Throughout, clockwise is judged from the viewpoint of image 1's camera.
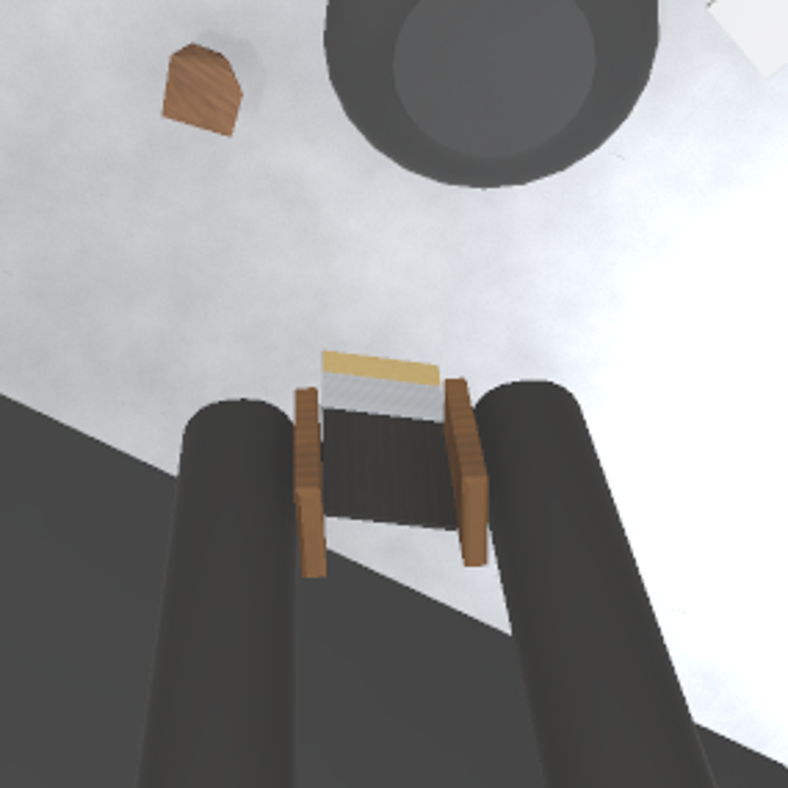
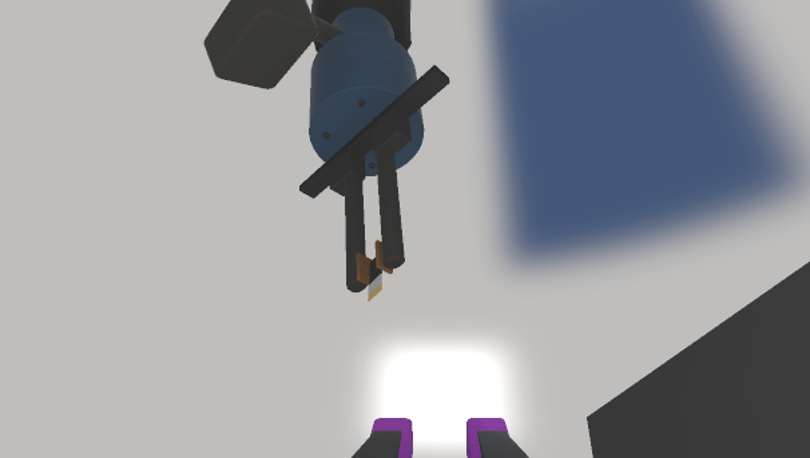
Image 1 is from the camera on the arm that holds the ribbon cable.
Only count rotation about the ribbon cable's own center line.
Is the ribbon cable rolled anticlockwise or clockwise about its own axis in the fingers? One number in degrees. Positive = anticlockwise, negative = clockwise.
-12
